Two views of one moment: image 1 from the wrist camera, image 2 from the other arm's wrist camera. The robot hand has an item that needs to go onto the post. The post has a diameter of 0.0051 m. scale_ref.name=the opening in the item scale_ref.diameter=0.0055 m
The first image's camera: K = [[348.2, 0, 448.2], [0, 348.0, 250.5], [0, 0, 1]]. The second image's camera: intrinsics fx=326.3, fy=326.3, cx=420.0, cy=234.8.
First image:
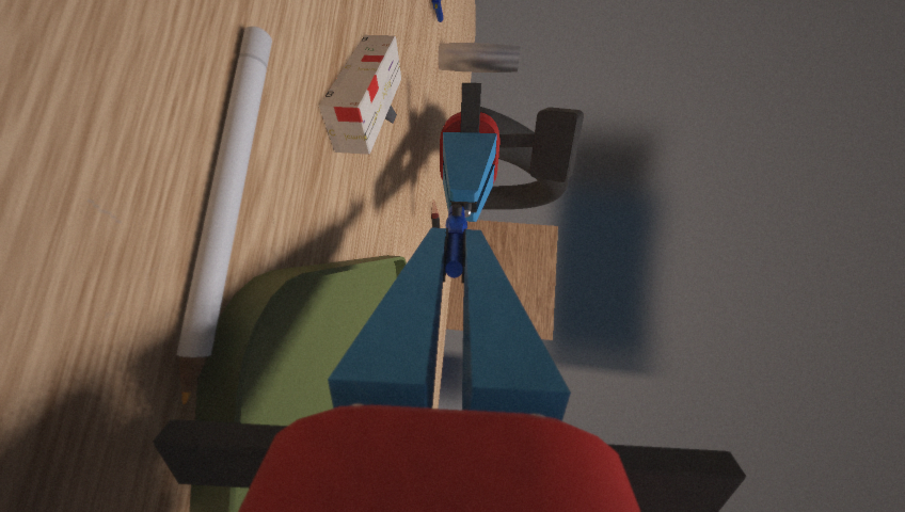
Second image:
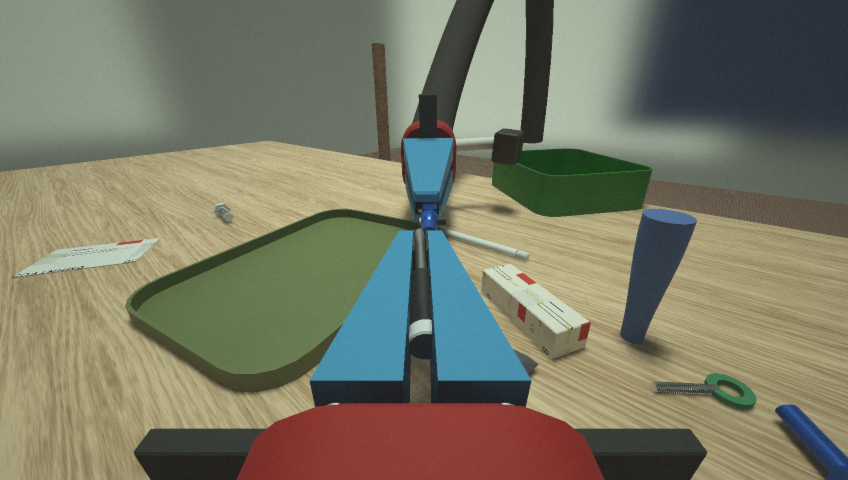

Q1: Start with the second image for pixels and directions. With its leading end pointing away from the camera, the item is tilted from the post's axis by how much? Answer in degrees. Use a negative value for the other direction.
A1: +2

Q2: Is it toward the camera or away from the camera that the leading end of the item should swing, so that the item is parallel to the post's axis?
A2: toward

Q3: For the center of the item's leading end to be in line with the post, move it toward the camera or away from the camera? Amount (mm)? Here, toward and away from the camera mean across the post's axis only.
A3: 6 mm toward

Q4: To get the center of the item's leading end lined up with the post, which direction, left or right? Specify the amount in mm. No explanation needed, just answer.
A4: 5 mm left

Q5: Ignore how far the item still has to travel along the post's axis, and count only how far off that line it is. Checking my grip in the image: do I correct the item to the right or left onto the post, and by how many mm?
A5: Left, 5 mm

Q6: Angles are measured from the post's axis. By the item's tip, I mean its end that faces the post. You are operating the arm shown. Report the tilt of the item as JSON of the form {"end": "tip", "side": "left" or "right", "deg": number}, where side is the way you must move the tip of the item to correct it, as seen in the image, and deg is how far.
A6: {"end": "tip", "side": "right", "deg": 4}

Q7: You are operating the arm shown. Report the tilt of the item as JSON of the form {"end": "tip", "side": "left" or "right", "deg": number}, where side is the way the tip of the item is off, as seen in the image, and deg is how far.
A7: {"end": "tip", "side": "left", "deg": 4}
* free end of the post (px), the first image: [466, 214]
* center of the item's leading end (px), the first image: [456, 211]
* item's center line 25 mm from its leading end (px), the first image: [455, 230]
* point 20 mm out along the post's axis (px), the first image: [465, 229]
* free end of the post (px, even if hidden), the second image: [419, 232]
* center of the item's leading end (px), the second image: [428, 233]
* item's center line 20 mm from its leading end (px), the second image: [429, 219]
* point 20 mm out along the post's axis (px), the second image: [418, 217]
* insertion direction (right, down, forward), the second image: [0.03, 0.44, -0.90]
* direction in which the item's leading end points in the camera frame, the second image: [-0.03, 0.48, -0.88]
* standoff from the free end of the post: 9 mm
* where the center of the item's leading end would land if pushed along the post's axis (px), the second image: [429, 240]
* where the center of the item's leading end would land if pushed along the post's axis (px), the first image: [457, 205]

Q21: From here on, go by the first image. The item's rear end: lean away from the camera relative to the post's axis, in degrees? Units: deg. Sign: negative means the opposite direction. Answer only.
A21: -4
